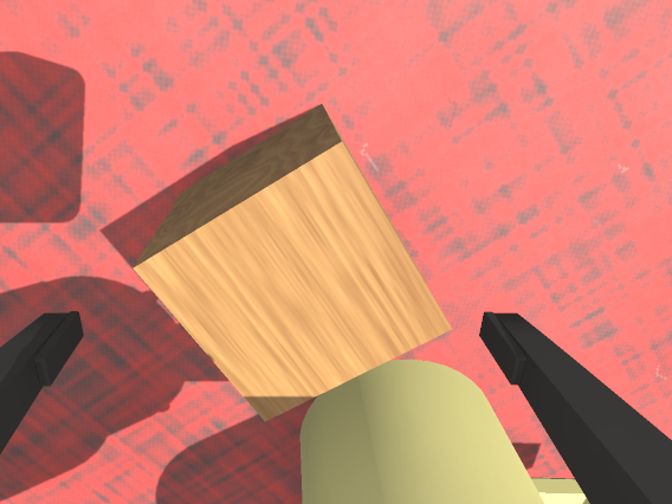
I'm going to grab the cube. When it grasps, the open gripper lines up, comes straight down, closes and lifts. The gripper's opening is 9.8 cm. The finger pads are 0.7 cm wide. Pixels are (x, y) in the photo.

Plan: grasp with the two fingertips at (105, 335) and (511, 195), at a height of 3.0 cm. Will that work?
Yes.
